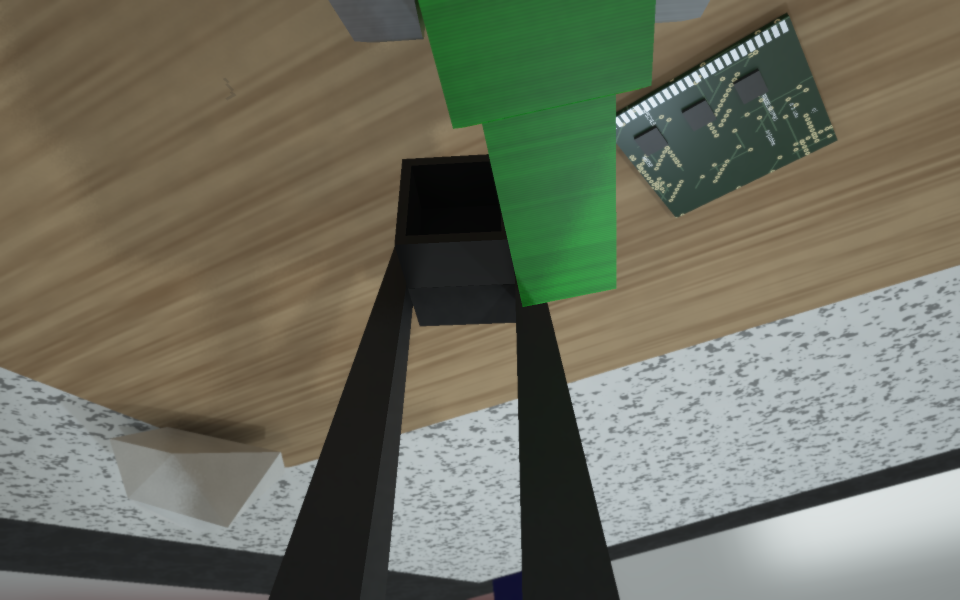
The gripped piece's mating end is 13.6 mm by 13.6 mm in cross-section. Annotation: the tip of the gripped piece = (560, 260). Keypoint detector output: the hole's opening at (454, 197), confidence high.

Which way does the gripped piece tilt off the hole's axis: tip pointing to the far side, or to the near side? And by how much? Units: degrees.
near side, 1°

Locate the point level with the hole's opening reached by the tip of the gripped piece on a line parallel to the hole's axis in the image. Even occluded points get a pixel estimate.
(560, 267)

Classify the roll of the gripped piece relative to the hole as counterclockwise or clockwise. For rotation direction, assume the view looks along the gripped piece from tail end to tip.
counterclockwise

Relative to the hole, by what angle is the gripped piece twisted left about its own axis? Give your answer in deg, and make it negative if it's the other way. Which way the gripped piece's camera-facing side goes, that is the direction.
-7

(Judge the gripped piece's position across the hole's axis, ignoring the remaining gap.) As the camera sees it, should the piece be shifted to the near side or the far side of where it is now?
the far side

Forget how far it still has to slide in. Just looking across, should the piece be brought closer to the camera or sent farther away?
farther away

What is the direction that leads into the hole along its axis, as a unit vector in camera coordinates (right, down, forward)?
[0.08, 0.54, 0.84]

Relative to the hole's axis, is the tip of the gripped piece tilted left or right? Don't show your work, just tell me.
right

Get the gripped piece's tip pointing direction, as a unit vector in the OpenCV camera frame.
[0.17, 0.54, 0.82]

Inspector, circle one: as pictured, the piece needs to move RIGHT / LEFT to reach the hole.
Left

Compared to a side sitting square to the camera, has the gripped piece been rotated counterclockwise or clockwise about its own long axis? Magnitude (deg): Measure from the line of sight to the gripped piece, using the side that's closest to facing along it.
counterclockwise, 5°

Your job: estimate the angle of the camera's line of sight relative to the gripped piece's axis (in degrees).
36°

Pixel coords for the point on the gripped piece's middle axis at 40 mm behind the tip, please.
(531, 23)
